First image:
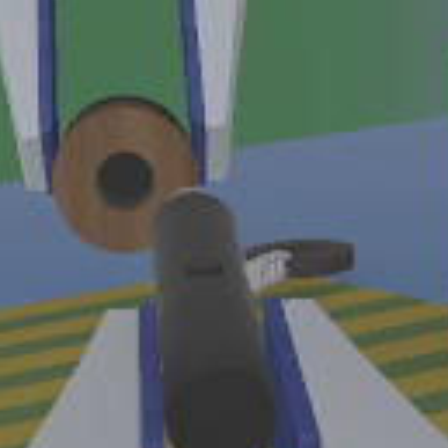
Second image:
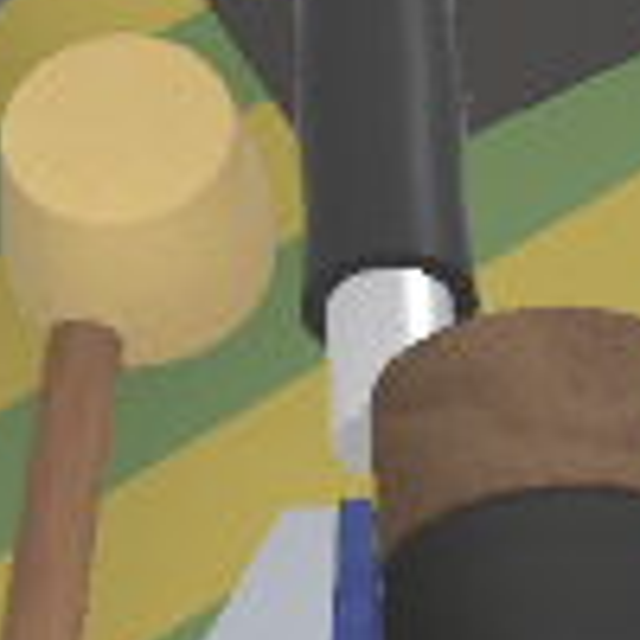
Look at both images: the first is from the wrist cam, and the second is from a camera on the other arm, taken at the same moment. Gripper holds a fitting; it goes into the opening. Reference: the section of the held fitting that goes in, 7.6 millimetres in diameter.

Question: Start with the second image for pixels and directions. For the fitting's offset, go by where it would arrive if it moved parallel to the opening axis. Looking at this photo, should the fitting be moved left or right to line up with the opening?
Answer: It should be moved right.
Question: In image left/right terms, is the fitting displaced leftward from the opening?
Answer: Yes
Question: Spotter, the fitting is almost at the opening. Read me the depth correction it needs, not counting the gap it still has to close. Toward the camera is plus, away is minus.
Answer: +5 mm
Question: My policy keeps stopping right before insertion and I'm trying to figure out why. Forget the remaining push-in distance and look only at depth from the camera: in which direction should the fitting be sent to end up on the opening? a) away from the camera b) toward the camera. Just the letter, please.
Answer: b
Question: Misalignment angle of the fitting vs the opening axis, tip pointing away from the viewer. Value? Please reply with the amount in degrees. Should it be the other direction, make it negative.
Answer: -6
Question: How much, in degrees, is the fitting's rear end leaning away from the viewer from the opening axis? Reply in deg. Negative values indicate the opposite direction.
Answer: 6
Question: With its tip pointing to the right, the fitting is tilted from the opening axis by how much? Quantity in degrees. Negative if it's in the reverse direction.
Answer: 0
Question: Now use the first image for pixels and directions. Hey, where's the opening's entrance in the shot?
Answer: (125, 181)
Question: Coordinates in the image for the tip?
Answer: (191, 214)
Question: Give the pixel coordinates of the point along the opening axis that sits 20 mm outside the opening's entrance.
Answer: (125, 201)
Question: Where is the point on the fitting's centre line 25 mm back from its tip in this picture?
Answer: (198, 264)
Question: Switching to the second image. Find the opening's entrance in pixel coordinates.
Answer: (539, 397)
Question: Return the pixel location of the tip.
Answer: (395, 444)
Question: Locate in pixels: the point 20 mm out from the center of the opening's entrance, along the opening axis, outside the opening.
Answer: (514, 113)
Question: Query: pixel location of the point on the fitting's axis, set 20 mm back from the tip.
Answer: (383, 182)
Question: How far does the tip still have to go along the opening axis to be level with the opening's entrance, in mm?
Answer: 0 mm
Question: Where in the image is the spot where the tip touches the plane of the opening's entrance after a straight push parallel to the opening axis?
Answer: (396, 450)
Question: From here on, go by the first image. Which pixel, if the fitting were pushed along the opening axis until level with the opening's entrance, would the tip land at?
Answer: (190, 213)
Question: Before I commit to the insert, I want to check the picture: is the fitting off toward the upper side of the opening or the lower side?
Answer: It's off toward the lower side in the picture.
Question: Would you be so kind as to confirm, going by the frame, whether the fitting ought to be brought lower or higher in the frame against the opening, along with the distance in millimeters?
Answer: Higher, 4 mm
